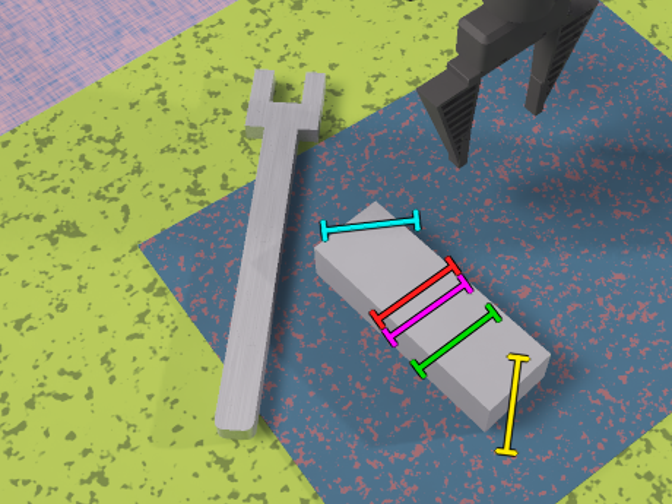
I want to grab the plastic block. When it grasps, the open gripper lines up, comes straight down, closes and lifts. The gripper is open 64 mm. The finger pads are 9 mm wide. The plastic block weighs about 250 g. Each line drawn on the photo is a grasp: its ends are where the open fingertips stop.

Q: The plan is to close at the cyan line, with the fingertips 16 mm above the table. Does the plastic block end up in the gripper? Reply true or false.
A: false
